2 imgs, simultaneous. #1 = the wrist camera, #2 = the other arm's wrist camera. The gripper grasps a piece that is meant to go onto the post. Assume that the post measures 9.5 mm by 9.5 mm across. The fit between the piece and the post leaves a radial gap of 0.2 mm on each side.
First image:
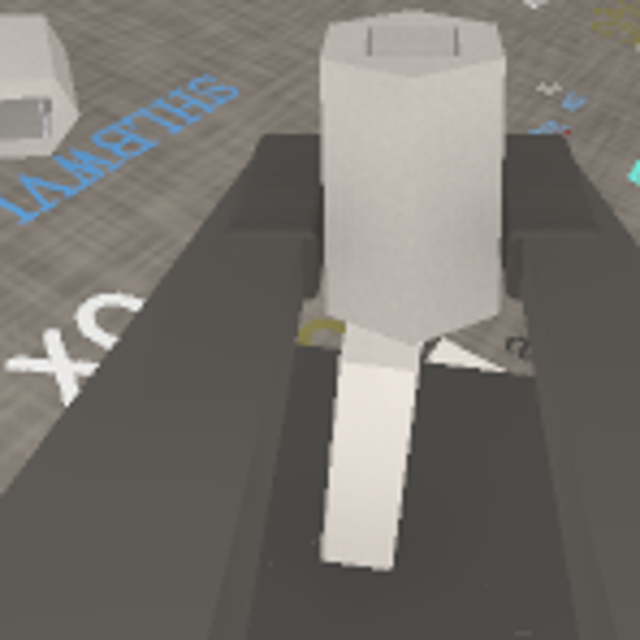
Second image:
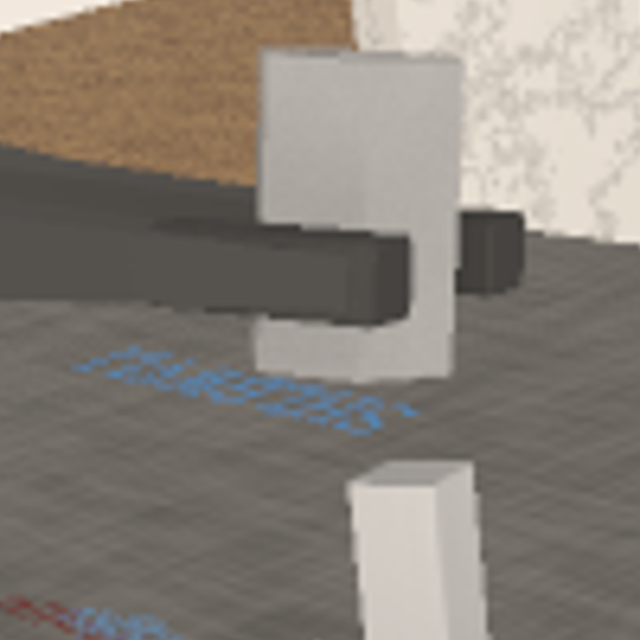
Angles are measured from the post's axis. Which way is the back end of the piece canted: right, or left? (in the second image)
It's canted right.
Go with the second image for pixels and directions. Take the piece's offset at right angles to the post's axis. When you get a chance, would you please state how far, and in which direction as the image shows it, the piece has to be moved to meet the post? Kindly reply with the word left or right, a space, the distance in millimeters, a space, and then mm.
right 5.0 mm
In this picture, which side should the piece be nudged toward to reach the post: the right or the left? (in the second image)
It should be nudged toward the right.
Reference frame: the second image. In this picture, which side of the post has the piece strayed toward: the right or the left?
It has strayed toward the left.
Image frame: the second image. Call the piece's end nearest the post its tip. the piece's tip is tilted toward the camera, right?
yes
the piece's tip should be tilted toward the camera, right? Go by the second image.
no
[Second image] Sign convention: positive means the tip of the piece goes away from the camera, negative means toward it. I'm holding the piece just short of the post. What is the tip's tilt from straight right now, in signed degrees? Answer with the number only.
-2.6
